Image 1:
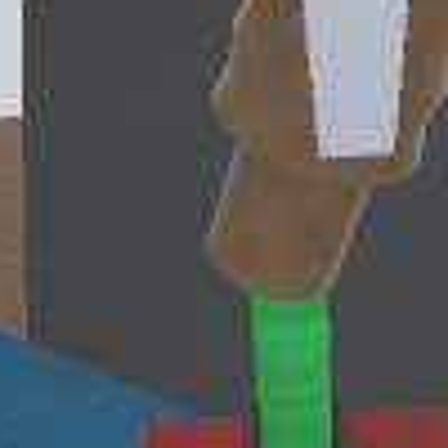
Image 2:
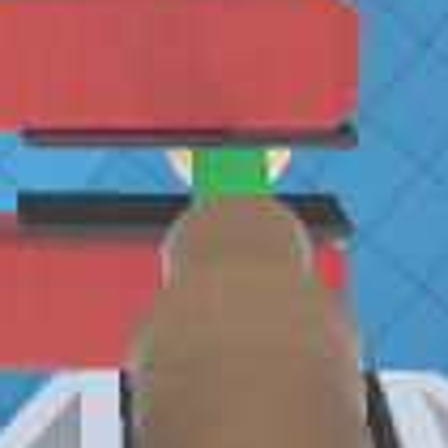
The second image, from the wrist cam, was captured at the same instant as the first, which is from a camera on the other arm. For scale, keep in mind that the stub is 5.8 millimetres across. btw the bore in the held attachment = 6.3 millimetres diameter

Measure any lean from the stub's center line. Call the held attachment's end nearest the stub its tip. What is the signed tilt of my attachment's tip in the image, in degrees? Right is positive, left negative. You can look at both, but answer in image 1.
-19°
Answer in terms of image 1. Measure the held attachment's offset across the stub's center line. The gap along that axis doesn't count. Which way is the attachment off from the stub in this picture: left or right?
left
